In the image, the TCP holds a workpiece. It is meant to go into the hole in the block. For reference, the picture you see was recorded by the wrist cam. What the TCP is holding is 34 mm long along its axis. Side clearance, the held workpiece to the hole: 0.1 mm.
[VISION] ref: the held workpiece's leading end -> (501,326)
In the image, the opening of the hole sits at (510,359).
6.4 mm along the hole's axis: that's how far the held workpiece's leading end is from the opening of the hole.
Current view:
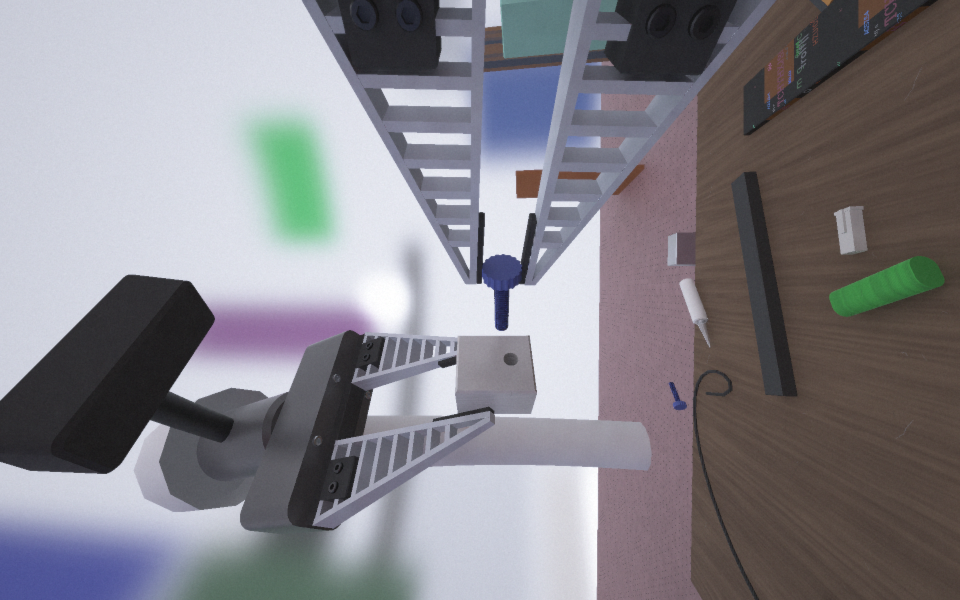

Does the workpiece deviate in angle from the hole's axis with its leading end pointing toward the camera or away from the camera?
toward

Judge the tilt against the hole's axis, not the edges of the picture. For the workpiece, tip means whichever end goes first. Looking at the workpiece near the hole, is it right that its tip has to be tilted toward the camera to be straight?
No

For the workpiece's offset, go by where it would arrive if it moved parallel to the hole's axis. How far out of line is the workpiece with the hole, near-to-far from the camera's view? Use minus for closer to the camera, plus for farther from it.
+12.0 mm

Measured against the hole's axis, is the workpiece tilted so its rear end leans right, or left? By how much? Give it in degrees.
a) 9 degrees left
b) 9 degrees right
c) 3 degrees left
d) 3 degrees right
c

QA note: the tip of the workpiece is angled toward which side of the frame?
Right

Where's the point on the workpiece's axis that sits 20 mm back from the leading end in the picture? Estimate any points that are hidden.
(501,294)

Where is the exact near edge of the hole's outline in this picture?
(510,365)

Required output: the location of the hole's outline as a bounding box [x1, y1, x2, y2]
[503, 352, 518, 365]

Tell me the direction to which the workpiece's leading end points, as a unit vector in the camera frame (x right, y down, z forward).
[0.06, 0.68, 0.73]

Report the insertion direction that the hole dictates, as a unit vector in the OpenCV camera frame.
[0.01, 0.65, 0.76]

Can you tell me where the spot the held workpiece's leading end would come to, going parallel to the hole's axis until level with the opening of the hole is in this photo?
(500,334)

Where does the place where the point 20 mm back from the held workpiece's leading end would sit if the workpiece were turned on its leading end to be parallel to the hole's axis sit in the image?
(504,295)
